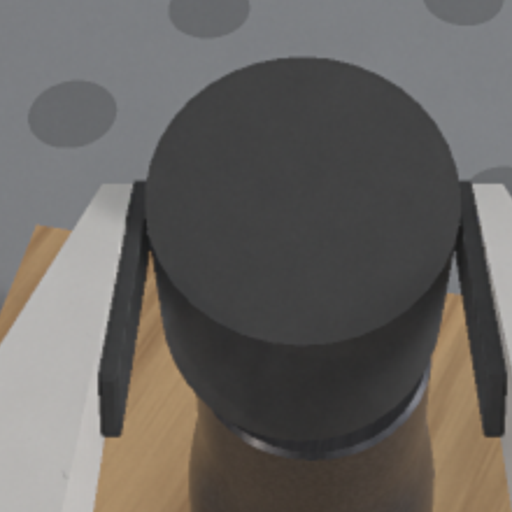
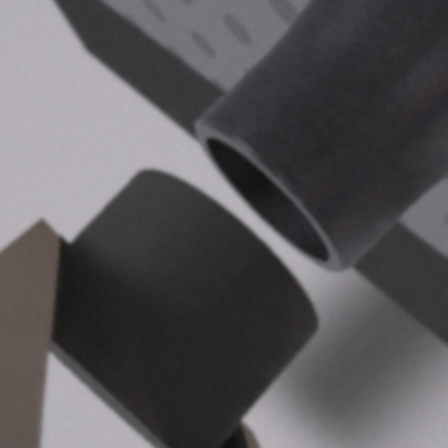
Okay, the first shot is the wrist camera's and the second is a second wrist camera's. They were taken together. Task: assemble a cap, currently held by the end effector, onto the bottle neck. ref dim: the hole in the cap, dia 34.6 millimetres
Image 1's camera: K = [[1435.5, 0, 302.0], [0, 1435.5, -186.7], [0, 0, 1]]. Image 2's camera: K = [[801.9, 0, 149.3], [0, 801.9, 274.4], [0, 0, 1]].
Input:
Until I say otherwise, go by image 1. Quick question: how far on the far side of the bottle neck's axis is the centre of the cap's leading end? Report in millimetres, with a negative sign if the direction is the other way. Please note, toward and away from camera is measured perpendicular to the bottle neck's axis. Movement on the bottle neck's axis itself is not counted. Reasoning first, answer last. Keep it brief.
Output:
Image 1: leading end at (301, 297), bottle neck at (312, 342)
Image 2: leading end at (224, 254), bottle neck at (266, 200)
Let g be the gap along the axis, d the offset away from image 1's camera, and s the offset to the right in image 1
s ≈ -1.5 mm
In image 1 it looks 5.7 mm out along the axis: 0.54 g + 0.84 d + 0.01 s = 5.7
In image 2 it looks 10.5 mm out along the axis: 0.98 g + 0.18 d - 0.07 s = 10.5
Solving: g = 10.6 mm, d = 0.0 mm
Final answer: 0.0
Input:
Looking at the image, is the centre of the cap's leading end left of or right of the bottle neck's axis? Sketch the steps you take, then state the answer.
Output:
Leading end at (301, 297), bottle neck at (312, 342)
Gap along the axis ≈ 10.6 mm
Pushed straight on, it lands at (301, 343)
Its miss has a component of 10.7 px left
Scale that way ≈ 7.28 px/mm
Offset = 10.7 / 7.28 = 1.5 mm
Final answer: left
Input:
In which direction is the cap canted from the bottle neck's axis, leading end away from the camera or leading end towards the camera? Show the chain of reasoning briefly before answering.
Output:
Leading end at (301, 297)
20 mm back along its center line: (302, 226)
If it were straight, that would be at (301, 201)
The difference has a component of 22.7 px towards the camera
At about 6.68 px/mm, that's 22.7 / 6.68 = 3.4 mm
Its back end leans asin(3.4 / 20) = 10° that way, so its leading end points away from the camera
Final answer: away
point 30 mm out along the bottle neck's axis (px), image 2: (129, 334)
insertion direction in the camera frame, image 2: [0.72, -0.70, 0.03]
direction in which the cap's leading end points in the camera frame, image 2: [0.67, -0.72, 0.19]
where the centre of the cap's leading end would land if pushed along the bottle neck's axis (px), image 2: (272, 207)
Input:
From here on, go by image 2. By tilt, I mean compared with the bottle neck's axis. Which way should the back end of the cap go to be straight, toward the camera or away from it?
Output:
Away from the camera, by 9°.
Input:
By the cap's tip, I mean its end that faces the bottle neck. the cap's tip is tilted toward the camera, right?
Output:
no
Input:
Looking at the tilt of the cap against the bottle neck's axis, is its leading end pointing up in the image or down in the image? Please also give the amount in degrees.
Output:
3 degrees up
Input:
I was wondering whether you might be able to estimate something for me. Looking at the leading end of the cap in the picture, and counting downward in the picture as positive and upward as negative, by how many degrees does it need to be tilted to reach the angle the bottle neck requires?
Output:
+3°
